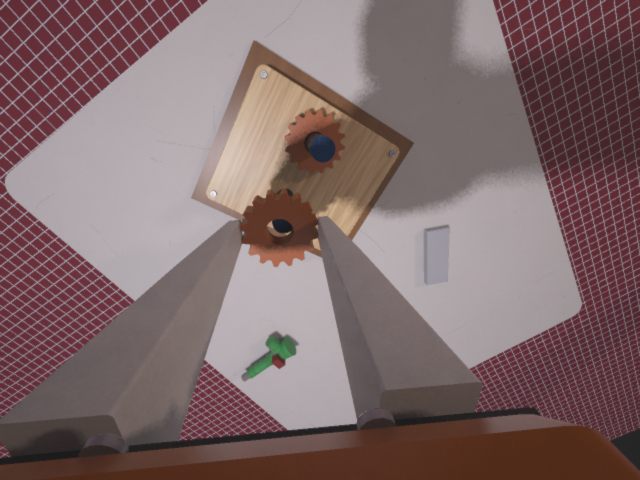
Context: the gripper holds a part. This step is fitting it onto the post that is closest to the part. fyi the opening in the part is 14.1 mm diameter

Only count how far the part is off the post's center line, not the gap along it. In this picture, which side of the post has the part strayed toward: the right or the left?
It has strayed toward the left.
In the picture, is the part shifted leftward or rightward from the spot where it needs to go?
It's shifted leftward.
